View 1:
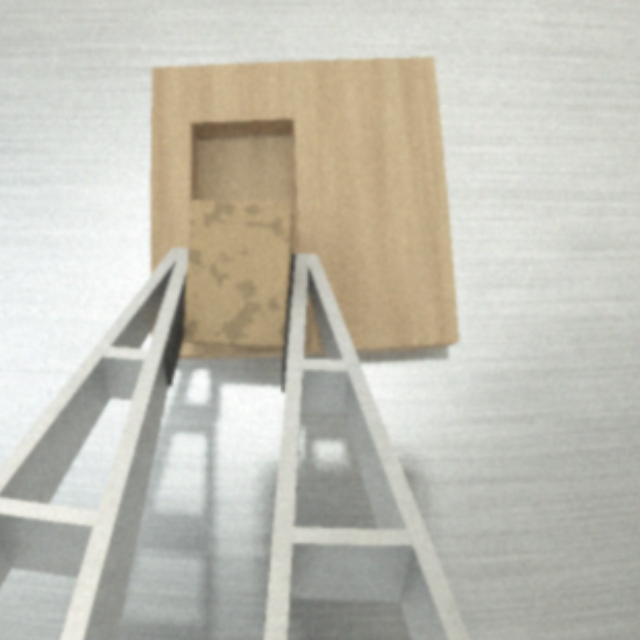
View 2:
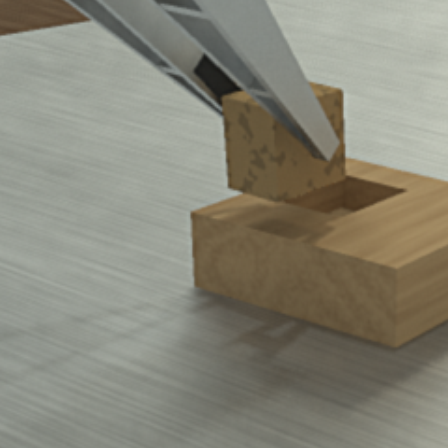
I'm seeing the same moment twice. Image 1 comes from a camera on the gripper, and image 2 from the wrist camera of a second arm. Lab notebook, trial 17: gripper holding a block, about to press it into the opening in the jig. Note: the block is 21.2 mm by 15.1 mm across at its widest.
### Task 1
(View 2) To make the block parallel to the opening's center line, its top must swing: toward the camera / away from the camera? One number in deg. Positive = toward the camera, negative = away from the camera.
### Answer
-0.9

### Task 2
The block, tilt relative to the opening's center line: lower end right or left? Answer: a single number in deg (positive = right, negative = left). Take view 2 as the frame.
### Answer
1.9

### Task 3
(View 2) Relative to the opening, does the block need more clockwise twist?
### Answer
No.

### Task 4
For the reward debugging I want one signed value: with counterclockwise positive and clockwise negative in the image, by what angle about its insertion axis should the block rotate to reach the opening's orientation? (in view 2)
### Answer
4.9°

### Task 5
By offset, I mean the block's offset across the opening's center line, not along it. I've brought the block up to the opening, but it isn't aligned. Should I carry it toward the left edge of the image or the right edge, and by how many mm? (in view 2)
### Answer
The right edge, 12.0 mm

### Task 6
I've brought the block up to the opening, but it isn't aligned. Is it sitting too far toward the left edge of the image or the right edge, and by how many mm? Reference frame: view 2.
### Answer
The left edge, 12.0 mm

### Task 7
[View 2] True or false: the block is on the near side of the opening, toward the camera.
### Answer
True
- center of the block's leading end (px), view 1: (248,286)
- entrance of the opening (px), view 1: (243,185)
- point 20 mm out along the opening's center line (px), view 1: (235,154)
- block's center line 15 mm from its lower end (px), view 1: (240,276)
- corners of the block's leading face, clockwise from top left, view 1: (208,224), (294,228), (288,350), (201,345)
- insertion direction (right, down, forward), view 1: [-0.01, 0.27, 0.96]
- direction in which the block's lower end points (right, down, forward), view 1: [0.00, 0.24, 0.97]
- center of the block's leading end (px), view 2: (287,184)
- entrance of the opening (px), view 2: (341,194)
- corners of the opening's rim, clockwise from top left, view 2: (272,199), (342,174), (408,190), (341,217)
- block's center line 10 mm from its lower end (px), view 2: (285,140)
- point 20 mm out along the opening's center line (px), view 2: (341,111)
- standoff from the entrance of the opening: 7.6 mm
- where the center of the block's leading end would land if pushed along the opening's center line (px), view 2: (288,216)
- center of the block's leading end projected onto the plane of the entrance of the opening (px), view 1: (250,292)
